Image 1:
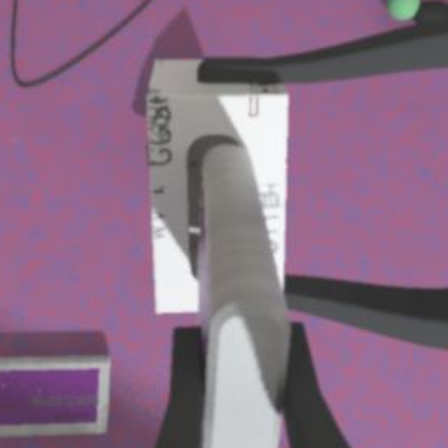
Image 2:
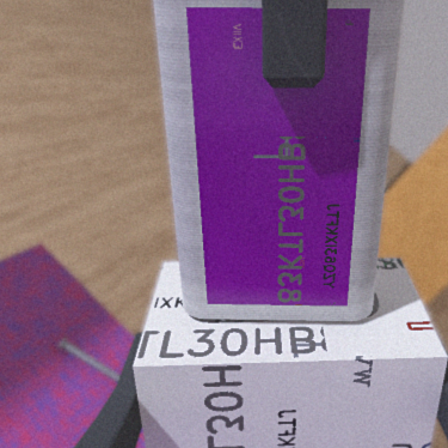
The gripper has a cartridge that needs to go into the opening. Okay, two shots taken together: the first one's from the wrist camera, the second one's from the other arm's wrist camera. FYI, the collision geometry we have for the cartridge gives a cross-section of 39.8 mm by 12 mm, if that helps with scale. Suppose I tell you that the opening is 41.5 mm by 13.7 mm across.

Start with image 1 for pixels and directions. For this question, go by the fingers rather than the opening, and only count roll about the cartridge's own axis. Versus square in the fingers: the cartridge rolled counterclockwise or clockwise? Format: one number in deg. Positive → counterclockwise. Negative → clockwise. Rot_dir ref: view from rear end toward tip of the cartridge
-4
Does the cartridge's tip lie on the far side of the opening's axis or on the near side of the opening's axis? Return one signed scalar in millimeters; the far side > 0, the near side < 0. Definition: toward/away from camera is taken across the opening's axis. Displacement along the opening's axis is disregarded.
1
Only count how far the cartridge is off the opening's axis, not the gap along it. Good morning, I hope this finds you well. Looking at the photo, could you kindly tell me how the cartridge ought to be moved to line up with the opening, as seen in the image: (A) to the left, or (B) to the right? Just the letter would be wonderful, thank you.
A
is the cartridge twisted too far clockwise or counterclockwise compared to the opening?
clockwise
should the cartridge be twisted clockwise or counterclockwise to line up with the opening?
counterclockwise
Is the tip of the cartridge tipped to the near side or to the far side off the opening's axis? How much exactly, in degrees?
0°
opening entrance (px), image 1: [215, 213]
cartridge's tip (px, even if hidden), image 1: [224, 217]
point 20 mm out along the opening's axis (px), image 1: [218, 254]
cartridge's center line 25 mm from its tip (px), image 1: [229, 272]
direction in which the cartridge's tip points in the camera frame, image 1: [-0.08, -0.31, 0.95]
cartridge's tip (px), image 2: [277, 305]
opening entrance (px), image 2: [283, 299]
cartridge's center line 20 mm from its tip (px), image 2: [278, 223]
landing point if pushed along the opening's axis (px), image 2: [277, 306]
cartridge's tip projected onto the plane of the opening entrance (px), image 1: [224, 217]
